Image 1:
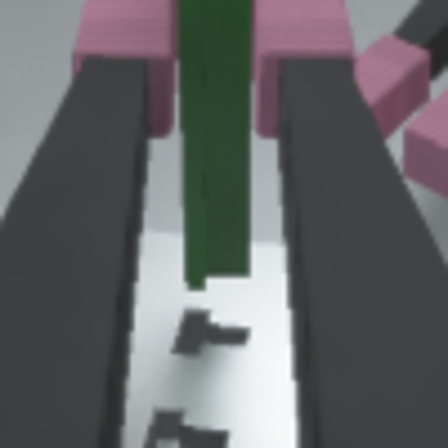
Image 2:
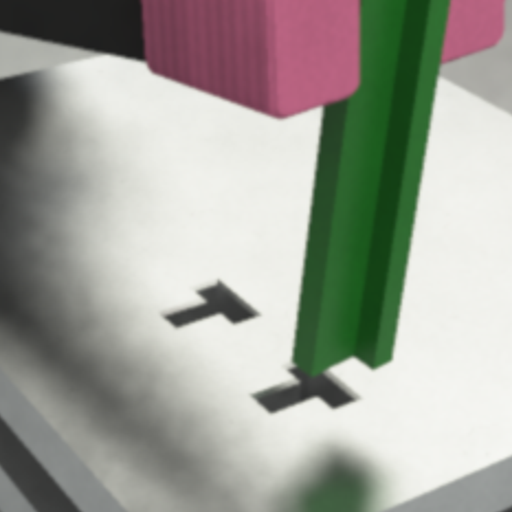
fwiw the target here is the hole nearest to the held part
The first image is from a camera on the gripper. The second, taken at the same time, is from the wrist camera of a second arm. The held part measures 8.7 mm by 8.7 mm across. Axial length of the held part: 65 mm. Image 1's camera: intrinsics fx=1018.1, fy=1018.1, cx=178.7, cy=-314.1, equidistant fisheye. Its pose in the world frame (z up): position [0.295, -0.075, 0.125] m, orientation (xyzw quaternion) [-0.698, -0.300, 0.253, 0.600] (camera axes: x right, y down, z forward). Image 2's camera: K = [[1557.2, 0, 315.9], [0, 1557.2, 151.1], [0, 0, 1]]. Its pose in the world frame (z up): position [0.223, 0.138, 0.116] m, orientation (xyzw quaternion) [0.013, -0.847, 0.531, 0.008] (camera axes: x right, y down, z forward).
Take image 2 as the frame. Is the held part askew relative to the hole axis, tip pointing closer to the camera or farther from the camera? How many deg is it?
farther, 2 degrees
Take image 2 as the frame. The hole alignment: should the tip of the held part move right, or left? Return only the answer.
left
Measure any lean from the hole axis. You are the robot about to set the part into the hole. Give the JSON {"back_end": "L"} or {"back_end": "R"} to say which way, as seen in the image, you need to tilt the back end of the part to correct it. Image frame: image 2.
{"back_end": "L"}
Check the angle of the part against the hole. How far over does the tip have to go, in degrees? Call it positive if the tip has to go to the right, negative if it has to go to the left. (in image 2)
+5°
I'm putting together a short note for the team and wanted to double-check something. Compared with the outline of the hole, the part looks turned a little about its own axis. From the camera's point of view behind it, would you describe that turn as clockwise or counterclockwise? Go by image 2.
Counterclockwise
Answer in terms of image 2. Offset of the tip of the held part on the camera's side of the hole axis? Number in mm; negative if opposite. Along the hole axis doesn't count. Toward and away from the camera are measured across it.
4
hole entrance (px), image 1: (213, 333)
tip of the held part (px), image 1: (218, 271)
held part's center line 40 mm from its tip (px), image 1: (214, 7)
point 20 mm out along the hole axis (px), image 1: (217, 224)
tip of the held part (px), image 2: (332, 355)
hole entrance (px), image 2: (298, 390)
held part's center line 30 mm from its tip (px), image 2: (369, 90)
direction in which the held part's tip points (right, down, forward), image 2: [-0.11, 0.88, 0.47]
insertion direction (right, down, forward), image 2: [-0.03, 0.90, 0.44]
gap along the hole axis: 7 mm
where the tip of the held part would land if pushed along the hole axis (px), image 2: (330, 413)
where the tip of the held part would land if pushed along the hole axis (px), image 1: (217, 308)
